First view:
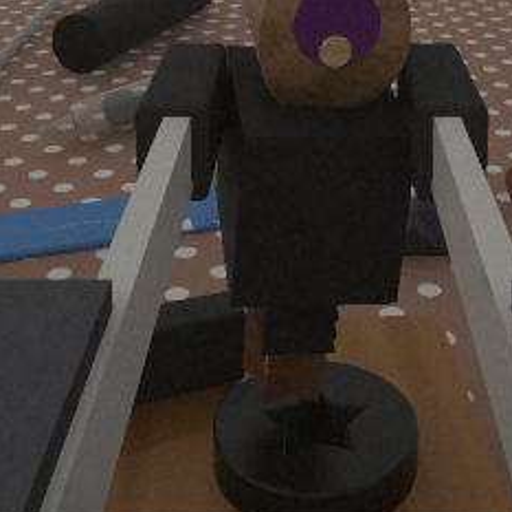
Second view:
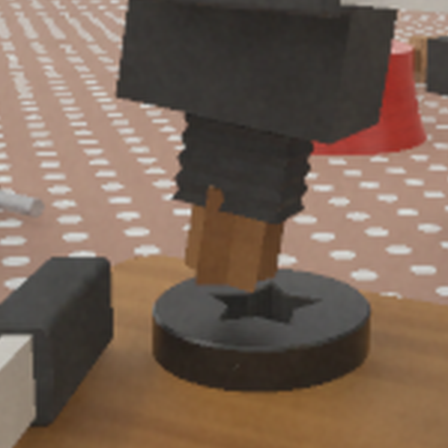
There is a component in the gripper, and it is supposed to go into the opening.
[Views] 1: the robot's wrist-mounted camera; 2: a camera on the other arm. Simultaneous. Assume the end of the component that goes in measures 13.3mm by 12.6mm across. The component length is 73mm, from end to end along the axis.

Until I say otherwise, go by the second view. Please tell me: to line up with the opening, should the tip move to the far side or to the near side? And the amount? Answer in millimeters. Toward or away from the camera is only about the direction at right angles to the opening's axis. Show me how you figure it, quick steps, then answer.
The second view: tip at (228, 276), opening at (263, 303)
The first view: tip at (285, 378), opening at (315, 420)
Let g be the gap along the axis, d the offset away from the second view's camera, and s the offset to the right in the second view
s ≈ -5.0 mm
In the second view it looks 3.8 mm out along the axis: 0.93 g + 0.37 d + 0.01 s = 3.8
In the first view it looks -4.7 mm across the axis (right is positive): 0.85 d + 0.53 s = -4.7
Solving: g = 5.1 mm, d = -2.4 mm
Answer: 2.4 mm to the far side
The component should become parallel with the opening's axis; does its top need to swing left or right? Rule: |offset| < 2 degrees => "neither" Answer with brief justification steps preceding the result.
Tip at (228, 276)
30 mm back along its center line: (260, 68)
If it were straight, that would be at (231, 66)
The difference has a component of 28.9 px right
At about 7.4 px/mm, that's 28.9 / 7.4 = 3.9 mm
Its top leans asin(3.9 / 30) = 7° that way, so its tip points left
Answer: left
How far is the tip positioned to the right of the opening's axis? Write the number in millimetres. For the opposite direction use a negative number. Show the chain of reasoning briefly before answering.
Tip at (228, 276), opening at (263, 303)
Gap along the axis ≈ 5.0 mm
Pushed straight in, it lands at (227, 310)
Its miss has a component of 35.0 px left
Scale that way ≈ 7.02 px/mm
Offset = 35.0 / 7.02 = 5.0 mm
Answer: -5.0
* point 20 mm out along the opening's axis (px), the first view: (315, 299)
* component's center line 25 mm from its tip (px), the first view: (299, 236)
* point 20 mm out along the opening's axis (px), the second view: (265, 170)
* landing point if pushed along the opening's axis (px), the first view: (285, 407)
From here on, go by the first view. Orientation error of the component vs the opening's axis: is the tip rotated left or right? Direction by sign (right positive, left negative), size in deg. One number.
-5
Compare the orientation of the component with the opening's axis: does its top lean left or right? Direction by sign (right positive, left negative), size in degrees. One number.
5
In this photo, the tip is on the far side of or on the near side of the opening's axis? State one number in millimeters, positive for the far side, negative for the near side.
3.0
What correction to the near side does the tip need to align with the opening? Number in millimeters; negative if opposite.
3.0
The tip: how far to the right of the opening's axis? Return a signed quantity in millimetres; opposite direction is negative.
-4.6
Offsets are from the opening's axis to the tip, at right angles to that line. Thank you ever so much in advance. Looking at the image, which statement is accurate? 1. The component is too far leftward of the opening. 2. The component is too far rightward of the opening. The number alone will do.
1
